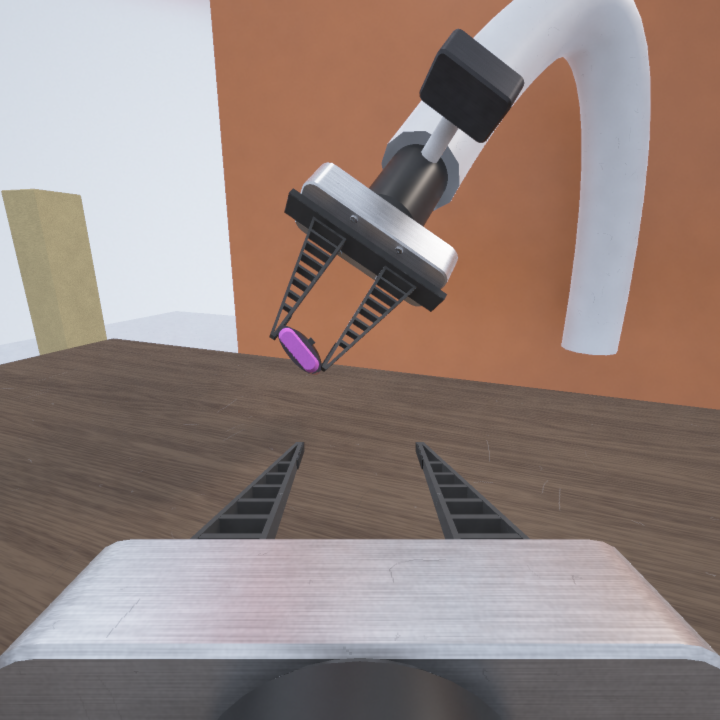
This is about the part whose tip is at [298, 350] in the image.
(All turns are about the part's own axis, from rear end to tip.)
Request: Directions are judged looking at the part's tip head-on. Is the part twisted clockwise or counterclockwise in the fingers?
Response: Clockwise
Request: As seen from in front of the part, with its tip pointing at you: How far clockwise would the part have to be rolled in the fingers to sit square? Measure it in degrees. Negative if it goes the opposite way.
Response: -18
